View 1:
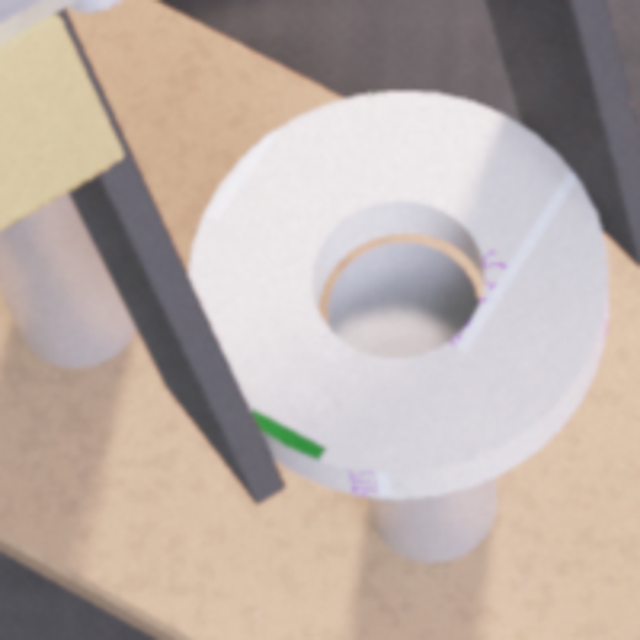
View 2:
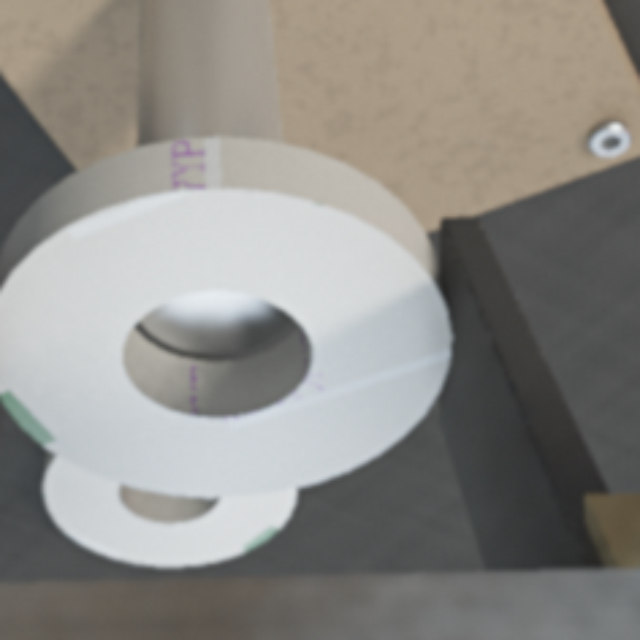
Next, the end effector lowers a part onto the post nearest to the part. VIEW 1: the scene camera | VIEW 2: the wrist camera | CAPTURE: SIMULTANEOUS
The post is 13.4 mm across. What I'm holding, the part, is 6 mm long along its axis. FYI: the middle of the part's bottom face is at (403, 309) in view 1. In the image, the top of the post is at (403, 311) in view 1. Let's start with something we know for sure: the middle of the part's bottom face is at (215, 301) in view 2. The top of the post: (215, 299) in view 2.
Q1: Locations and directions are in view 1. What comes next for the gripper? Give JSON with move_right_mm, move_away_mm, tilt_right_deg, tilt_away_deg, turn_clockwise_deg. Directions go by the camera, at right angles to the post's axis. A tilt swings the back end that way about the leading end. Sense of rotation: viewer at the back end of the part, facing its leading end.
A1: {"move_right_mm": 0.0, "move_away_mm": -0.1, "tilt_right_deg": 0, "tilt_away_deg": 0, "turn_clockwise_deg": 0}
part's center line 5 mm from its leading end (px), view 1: (398, 282)
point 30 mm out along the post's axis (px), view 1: (377, 133)
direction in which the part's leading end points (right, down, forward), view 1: [0.02, 0.27, 0.96]
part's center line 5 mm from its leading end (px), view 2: (217, 349)
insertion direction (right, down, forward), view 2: [0.02, -0.59, 0.81]
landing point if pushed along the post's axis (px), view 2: (215, 298)
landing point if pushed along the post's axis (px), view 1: (403, 310)
